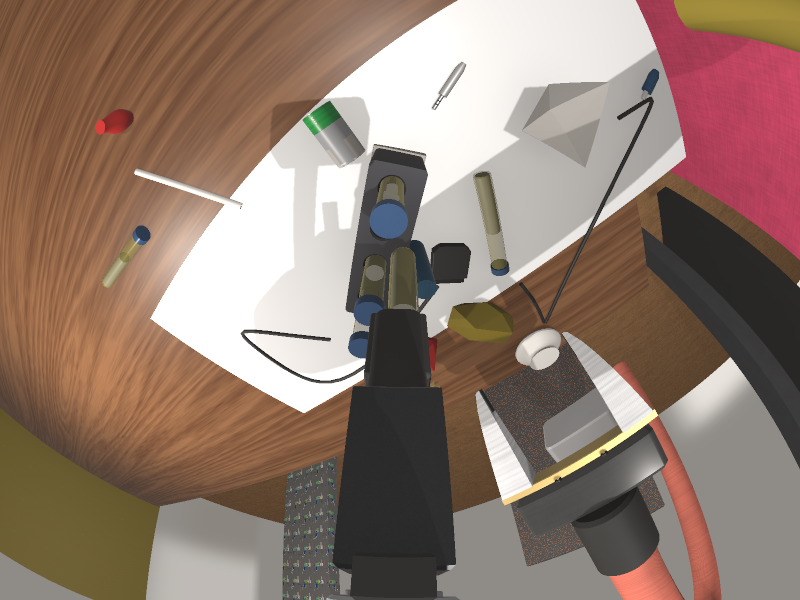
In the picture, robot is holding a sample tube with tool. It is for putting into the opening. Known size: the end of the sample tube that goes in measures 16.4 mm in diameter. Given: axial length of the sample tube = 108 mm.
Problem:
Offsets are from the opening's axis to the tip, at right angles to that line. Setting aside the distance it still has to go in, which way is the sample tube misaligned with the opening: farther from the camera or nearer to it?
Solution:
Farther
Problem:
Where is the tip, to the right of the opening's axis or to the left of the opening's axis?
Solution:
Right
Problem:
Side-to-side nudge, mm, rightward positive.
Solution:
-14.9 mm
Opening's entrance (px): (383, 228)
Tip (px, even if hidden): (403, 257)
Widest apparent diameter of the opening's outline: 24 px
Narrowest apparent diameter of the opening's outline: 21 px
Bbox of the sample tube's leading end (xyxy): [392, 247, 413, 266]
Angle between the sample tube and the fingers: 0 deg
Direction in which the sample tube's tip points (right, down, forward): [0.01, -0.60, 0.80]
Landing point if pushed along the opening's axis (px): (402, 240)
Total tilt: 0 deg
